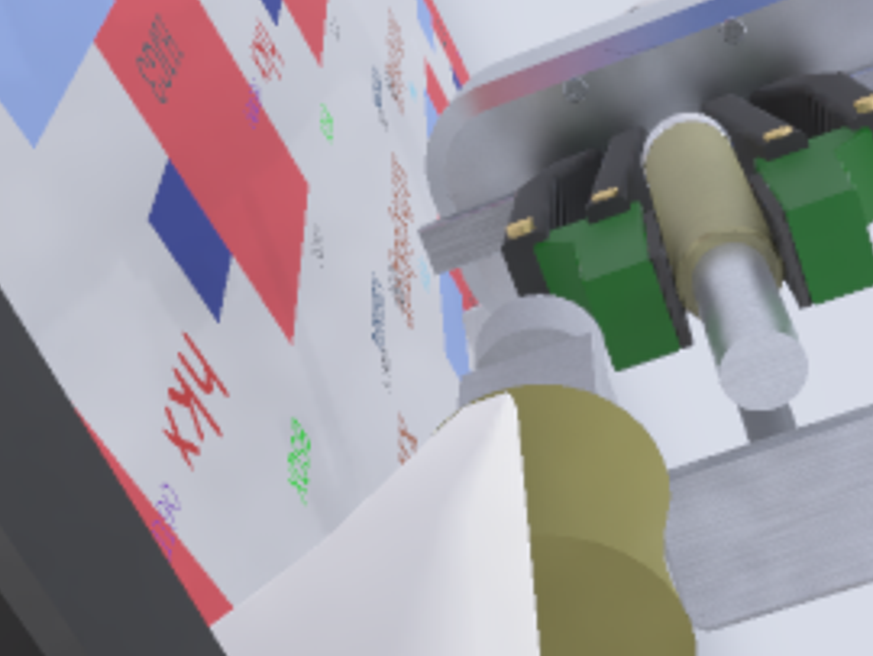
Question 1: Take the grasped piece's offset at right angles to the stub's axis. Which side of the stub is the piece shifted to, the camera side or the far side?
The camera side, 10 mm.
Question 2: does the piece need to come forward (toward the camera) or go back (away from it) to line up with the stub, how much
back, 10 mm
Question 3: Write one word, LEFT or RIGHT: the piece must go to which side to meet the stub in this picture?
RIGHT
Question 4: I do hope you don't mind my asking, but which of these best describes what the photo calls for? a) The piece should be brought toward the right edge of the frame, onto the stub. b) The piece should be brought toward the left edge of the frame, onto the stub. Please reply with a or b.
a
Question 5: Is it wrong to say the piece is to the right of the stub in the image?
Yes
